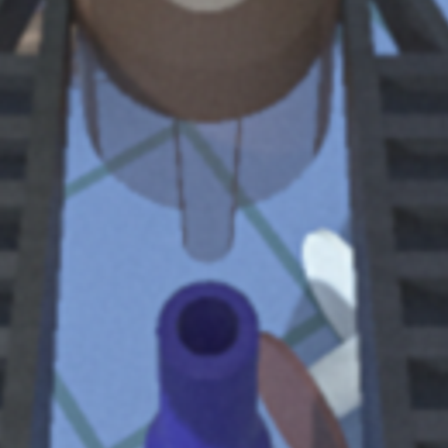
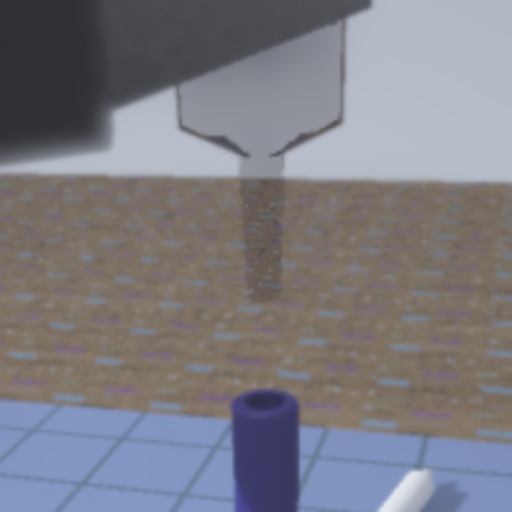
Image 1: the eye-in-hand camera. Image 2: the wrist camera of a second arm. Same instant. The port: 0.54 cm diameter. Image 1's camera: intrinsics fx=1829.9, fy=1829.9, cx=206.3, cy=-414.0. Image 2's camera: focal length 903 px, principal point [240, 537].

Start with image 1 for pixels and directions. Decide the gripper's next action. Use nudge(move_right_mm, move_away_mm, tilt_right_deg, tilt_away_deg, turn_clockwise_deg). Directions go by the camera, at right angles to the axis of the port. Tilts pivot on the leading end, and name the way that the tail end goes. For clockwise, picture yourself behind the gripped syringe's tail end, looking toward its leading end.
nudge(0.0, -0.1, 0, 0, 0)
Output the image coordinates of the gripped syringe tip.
[208, 239]
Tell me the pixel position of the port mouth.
[208, 326]
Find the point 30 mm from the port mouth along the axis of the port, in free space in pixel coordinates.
[207, 118]
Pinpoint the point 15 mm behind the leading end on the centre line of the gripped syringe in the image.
[207, 131]
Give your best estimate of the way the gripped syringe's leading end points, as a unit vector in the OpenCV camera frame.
[0.00, 0.76, 0.65]
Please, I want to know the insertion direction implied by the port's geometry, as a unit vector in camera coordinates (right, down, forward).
[0.00, 0.76, 0.64]
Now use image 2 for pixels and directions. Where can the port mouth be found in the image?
[264, 401]
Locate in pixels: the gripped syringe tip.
[264, 297]
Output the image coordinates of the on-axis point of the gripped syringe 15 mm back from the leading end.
[261, 163]
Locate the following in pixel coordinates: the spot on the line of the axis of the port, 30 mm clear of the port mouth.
[260, 146]
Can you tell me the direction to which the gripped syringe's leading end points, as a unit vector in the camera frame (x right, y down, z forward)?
[0.03, 0.85, 0.52]
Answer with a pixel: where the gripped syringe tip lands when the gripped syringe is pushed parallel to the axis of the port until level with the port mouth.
[265, 400]
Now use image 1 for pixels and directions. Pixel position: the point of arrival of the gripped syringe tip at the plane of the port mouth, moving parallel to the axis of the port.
[208, 324]
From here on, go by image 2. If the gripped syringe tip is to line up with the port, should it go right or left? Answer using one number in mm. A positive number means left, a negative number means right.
0.1
